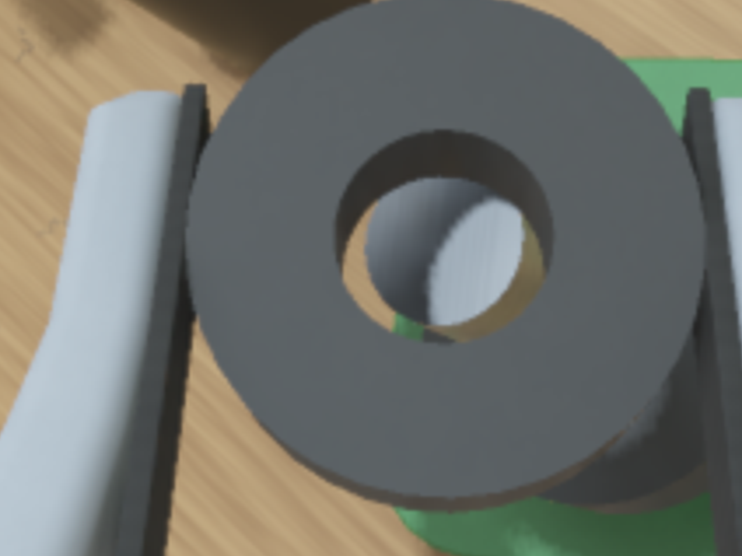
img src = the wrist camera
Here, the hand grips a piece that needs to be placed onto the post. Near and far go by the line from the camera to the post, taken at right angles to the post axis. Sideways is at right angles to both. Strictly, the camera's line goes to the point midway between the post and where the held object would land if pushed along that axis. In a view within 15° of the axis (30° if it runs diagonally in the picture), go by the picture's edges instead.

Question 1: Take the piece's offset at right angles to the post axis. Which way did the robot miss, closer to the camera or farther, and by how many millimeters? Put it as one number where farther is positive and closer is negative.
-3.6 mm
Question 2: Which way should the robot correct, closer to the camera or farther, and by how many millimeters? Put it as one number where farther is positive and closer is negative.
+3.6 mm
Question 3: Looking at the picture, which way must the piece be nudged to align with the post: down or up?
Up
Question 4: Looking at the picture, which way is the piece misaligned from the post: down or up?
Down
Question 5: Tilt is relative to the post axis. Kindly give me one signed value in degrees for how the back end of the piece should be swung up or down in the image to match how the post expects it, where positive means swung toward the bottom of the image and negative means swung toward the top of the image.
+11°
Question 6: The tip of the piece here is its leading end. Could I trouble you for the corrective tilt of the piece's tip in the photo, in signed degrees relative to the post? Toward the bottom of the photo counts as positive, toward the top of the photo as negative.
-11°
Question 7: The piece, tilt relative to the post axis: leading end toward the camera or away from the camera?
away
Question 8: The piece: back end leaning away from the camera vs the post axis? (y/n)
no
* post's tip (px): (442, 242)
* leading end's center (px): (443, 274)
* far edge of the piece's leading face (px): (248, 152)
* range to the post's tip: 12.1 cm
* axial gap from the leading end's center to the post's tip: 5.5 mm
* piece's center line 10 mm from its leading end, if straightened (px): (381, 242)
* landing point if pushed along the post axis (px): (473, 289)
